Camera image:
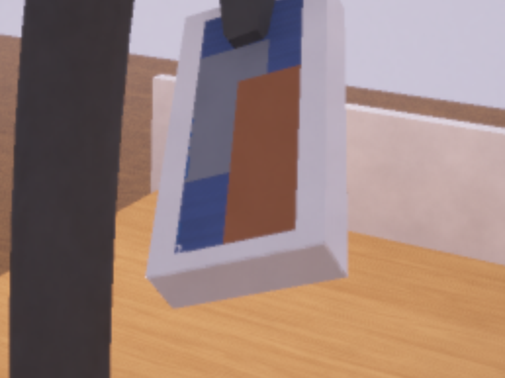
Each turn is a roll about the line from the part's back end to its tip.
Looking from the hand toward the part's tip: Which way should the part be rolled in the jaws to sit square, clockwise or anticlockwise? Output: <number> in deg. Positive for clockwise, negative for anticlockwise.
4.1
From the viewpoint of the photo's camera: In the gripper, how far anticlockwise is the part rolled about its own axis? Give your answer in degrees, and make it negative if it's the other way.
-4.1
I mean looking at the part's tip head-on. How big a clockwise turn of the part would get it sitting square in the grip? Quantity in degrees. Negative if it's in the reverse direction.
-4.1
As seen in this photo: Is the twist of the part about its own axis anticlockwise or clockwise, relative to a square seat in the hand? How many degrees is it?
Clockwise, 4.1 degrees
